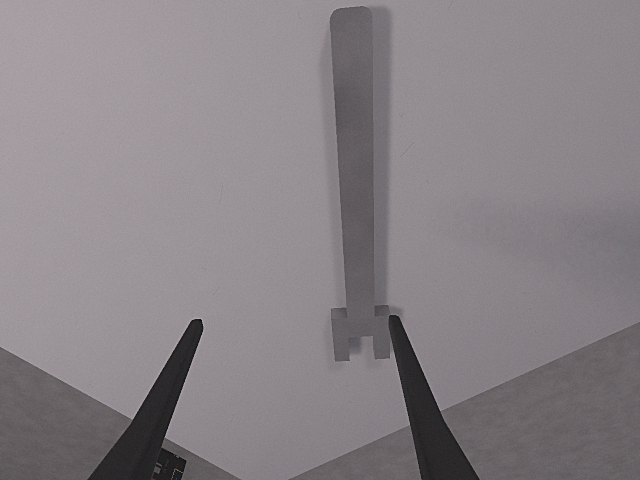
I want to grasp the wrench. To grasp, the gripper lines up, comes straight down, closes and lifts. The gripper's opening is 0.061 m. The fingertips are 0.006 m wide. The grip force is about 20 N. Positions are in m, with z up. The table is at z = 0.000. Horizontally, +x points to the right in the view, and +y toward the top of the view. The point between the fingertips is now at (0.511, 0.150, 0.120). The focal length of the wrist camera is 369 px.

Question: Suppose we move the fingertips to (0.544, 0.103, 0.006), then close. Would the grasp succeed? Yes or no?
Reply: Yes
